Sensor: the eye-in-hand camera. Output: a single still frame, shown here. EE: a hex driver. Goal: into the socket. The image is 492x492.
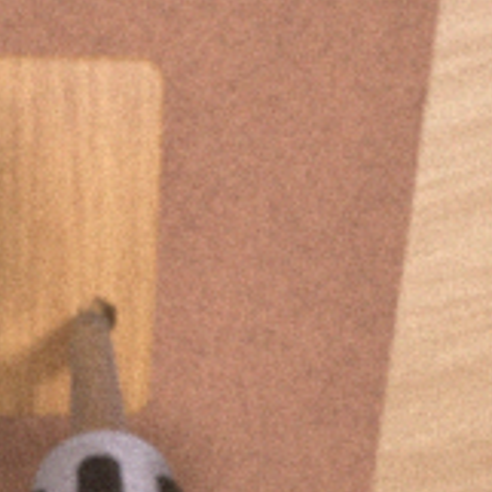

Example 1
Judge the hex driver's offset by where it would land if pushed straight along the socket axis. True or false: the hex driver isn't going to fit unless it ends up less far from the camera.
True

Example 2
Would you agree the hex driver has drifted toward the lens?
No

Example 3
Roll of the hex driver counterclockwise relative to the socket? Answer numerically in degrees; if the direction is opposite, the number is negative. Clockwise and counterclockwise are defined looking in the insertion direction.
1
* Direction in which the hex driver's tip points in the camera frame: [0.00, -0.29, 0.96]
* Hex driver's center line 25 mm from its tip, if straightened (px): (93, 377)
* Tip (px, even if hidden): (90, 328)
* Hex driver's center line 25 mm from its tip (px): (94, 378)
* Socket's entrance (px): (96, 317)
